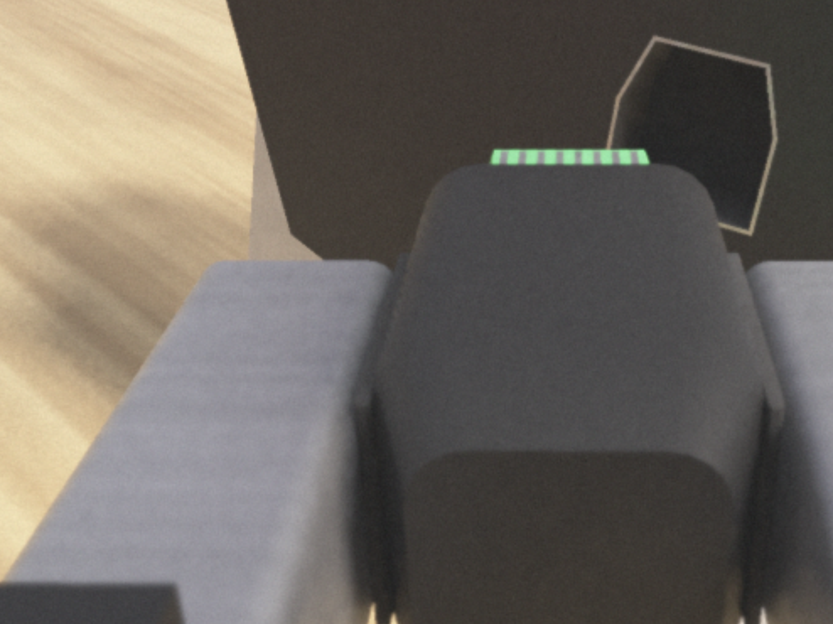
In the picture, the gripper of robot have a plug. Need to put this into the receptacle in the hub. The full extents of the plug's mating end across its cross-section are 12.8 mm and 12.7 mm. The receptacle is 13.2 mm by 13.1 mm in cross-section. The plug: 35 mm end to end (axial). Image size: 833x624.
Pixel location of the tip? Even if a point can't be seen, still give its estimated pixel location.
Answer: [568, 247]
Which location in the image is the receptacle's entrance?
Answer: [691, 134]
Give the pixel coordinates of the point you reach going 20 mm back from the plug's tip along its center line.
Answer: [568, 406]
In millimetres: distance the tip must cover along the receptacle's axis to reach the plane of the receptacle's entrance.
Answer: 28.3 mm
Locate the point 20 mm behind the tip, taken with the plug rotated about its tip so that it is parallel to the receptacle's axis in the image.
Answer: [427, 359]
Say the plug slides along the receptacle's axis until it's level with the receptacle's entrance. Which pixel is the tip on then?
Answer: [686, 154]
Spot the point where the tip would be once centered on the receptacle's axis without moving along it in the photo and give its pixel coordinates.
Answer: [574, 221]
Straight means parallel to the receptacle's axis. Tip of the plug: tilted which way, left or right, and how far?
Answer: 20° to the left
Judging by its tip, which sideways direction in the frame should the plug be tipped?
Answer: Right
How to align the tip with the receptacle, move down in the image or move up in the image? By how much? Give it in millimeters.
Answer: 1.7 mm up
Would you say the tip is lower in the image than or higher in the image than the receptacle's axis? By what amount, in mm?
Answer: 1.7 mm lower
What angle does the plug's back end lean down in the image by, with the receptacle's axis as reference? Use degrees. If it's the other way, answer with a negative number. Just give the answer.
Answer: +6
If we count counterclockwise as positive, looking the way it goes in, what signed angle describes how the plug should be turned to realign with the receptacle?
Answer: -10°
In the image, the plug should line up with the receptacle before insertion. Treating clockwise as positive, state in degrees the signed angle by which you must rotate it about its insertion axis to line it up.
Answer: +10°
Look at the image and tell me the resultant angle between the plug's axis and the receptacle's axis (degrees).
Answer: 21
